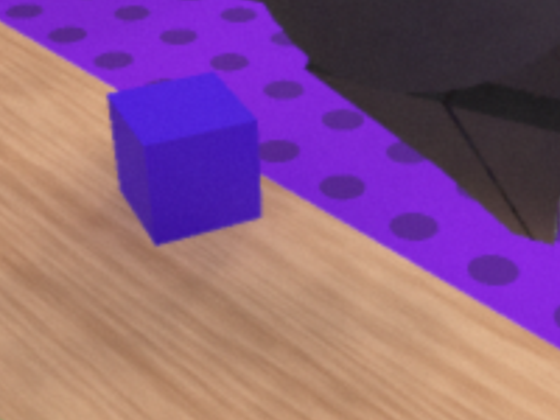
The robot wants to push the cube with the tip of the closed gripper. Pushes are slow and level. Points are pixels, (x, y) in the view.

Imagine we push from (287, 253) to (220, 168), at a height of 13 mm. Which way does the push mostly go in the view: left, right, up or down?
up

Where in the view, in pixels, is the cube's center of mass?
(185, 156)

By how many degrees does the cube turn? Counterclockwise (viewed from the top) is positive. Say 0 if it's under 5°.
21
